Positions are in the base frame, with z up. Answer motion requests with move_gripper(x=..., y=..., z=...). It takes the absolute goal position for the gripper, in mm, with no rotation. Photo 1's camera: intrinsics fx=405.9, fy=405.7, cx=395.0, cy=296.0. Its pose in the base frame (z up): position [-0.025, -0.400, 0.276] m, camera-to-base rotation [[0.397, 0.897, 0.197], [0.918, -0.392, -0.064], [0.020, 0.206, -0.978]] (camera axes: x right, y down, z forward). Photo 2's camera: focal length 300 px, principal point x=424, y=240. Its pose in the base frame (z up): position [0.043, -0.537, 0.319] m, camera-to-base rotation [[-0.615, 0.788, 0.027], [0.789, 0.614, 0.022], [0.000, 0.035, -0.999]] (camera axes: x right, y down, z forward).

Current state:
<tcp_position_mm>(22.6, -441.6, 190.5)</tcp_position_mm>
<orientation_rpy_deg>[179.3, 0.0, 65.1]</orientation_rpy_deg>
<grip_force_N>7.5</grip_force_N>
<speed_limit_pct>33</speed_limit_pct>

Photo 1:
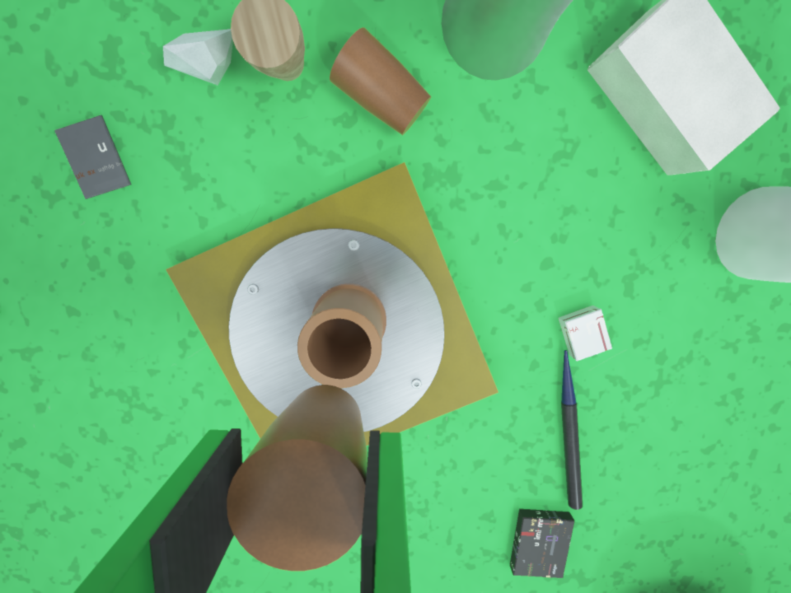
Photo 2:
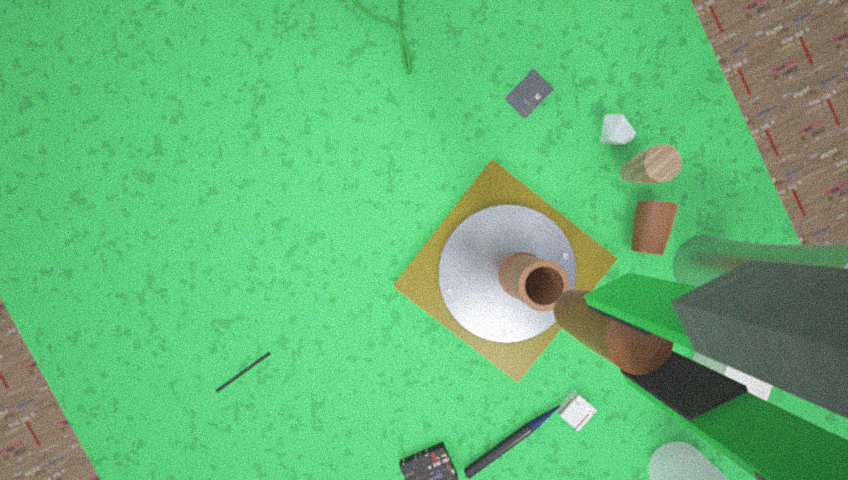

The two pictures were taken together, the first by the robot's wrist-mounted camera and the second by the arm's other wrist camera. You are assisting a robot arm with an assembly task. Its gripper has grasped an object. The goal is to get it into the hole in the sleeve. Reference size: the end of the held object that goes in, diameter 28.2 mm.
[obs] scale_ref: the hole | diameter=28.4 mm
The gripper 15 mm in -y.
move_gripper(x=22.6, y=-456.6, z=190.5)
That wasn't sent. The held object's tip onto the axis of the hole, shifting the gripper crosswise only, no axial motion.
move_gripper(x=16.9, y=-440.3, z=190.5)
